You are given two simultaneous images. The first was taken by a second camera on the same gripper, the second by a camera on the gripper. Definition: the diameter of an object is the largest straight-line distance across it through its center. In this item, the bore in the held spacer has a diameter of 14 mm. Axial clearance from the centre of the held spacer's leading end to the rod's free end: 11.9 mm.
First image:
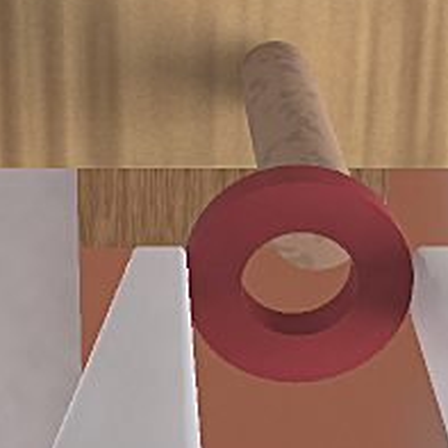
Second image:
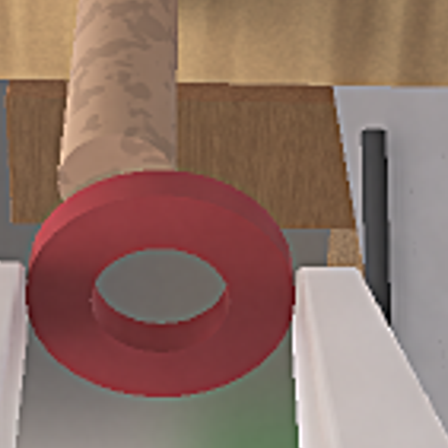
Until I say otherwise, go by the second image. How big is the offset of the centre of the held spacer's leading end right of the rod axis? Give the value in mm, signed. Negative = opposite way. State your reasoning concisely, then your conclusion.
Leading end at [161, 273], rod at [117, 183]
Gap along the axis ≈ 11.9 mm
Pushed straight on, it lands at [162, 203]
Its miss has a component of 45.8 px right
Scale that way ≈ 9.11 px/mm
Offset = 45.8 / 9.11 = 5.0 mm
Final answer: 5.0

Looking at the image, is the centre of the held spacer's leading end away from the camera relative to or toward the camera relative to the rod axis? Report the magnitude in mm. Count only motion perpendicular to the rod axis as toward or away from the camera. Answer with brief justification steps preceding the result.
The second image: leading end at [161, 273], rod at [117, 183]
The first image: leading end at [294, 263], rod at [318, 228]
Let g be the gap along the axis, d the offset away from the second image's camera, and s the offset to the right in the second image
s ≈ 5.0 mm
In the second image it looks 9.0 mm out along the axis: 0.6 g + 0.8 d - 0.02 s = 9.0
In the first image it looks 3.3 mm out along the axis: 0.55 g - 0.79 d - 0.25 s = 3.3
Solving: g = 11.8 mm, d = 2.5 mm
Final answer: away, 2.5 mm
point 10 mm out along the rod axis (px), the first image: [330, 272]
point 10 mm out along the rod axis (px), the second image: [113, 241]
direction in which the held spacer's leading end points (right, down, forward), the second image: [-0.01, -0.60, 0.80]
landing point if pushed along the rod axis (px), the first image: [282, 210]
